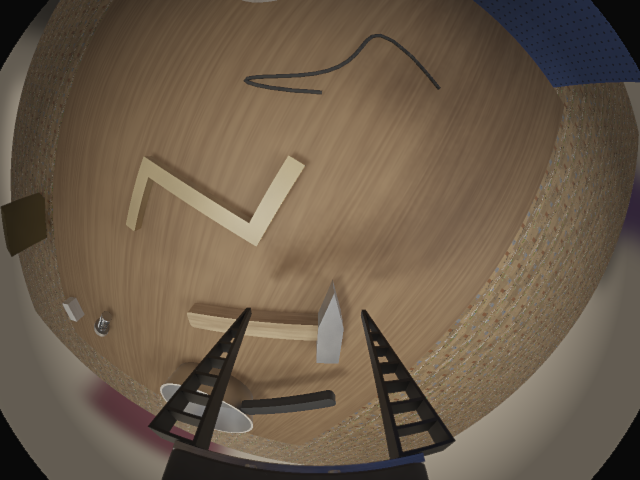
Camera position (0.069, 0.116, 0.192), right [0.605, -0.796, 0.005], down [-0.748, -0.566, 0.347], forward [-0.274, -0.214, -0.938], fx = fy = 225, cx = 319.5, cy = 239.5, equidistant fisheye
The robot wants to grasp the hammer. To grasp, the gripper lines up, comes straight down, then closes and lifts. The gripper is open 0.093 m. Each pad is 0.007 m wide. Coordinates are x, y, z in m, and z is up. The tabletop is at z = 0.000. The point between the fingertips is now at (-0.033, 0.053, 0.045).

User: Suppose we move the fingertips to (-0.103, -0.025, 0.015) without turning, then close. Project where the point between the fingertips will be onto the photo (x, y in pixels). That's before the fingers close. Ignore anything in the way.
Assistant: (325, 361)

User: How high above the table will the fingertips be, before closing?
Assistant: 0.015 m

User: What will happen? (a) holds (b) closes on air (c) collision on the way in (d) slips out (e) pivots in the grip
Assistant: b

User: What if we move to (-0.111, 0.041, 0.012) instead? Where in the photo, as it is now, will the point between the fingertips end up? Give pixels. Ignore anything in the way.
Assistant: (275, 340)

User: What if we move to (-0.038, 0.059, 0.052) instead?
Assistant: (294, 319)

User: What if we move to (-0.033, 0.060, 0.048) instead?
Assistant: (297, 311)

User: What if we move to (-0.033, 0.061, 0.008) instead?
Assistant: (300, 285)

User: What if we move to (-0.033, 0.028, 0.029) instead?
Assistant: (327, 314)
